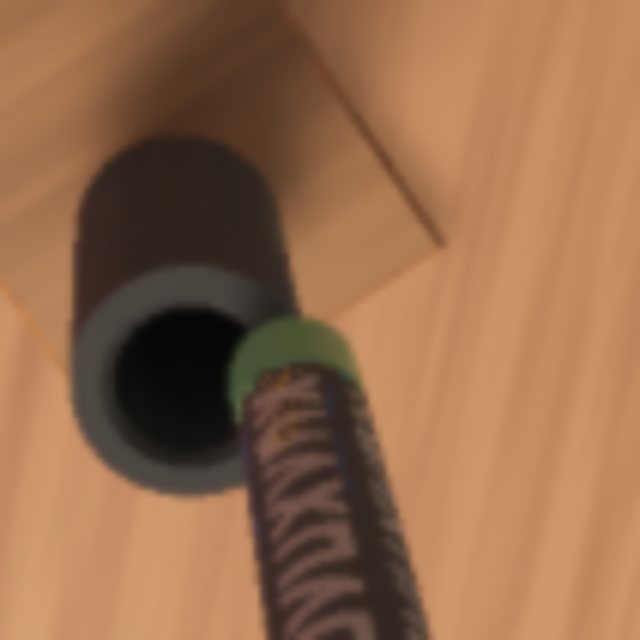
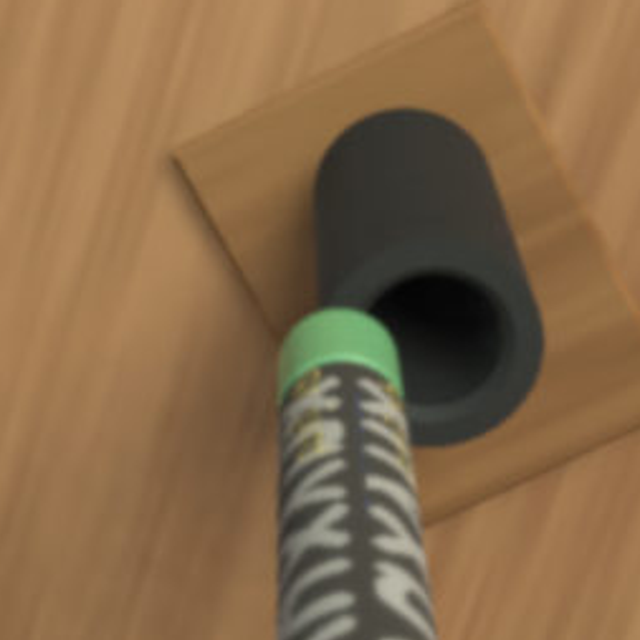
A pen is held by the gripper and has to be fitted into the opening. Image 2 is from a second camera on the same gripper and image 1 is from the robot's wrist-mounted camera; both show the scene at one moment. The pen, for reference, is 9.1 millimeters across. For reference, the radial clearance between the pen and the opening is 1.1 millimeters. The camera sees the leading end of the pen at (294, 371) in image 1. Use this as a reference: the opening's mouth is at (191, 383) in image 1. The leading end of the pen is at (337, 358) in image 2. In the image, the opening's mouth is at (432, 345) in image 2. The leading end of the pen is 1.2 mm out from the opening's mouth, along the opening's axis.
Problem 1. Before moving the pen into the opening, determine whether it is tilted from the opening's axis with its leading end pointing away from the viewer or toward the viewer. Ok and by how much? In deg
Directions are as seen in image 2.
0°

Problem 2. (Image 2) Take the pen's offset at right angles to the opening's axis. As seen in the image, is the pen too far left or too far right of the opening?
Too far left

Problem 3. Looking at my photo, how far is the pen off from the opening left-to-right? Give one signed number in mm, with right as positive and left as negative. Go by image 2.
-7.4 mm
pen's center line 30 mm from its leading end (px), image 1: (331, 556)
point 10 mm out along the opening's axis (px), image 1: (196, 437)
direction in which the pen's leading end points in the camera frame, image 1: [-0.02, -0.20, 0.98]
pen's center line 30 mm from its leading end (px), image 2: (352, 577)
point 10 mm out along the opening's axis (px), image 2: (443, 405)
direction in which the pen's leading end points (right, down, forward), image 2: [-0.02, -0.24, 0.97]
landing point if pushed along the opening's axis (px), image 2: (337, 351)
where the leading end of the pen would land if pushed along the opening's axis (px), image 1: (293, 365)

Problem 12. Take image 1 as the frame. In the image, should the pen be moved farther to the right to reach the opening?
No

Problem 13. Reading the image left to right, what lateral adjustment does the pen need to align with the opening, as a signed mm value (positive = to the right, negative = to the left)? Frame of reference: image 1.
-7.4 mm
